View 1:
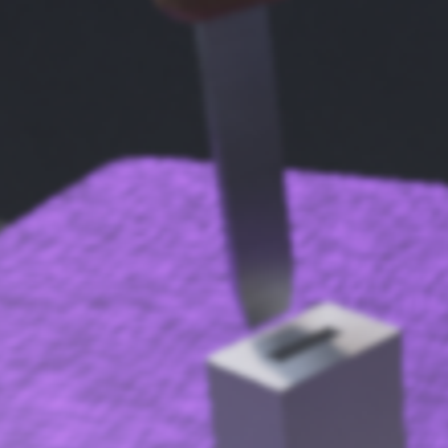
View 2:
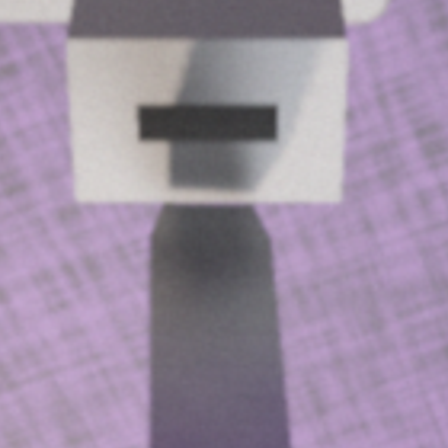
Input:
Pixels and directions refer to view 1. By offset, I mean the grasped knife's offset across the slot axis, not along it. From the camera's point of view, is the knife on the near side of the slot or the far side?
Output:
The far side.
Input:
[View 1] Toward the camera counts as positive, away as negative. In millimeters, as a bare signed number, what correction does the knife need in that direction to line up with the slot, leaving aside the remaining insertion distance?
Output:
6.4
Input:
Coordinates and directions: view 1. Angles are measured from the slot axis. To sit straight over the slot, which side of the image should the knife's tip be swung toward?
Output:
Left
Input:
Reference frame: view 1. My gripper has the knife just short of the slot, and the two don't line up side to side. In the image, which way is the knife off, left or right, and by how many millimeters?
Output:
Left, 5.7 mm
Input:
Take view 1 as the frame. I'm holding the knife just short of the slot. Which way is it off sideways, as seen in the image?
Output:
Left.
